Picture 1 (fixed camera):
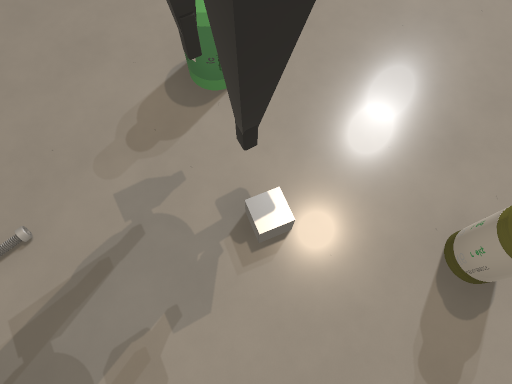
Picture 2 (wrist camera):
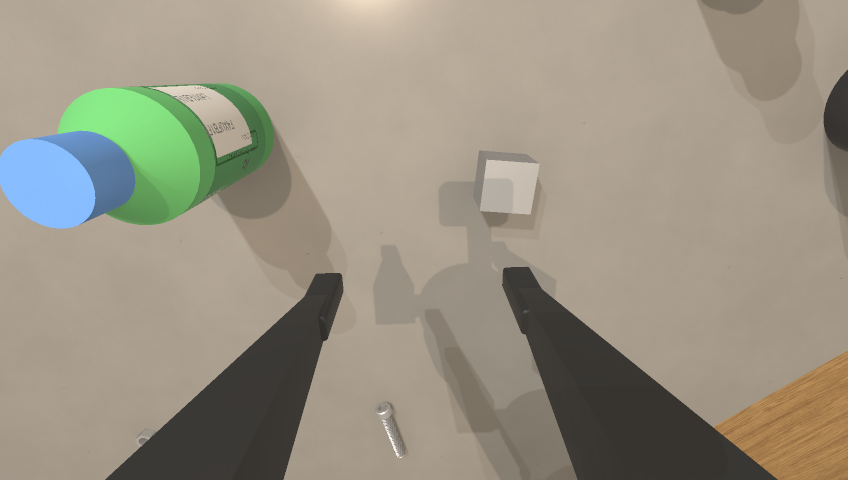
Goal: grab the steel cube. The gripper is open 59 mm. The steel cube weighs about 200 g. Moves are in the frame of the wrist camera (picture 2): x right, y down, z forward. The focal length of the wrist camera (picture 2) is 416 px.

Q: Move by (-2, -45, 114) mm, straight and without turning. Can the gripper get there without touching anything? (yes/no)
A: no

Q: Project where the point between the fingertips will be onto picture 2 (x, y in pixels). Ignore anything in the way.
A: (420, 192)

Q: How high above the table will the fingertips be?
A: -2 mm
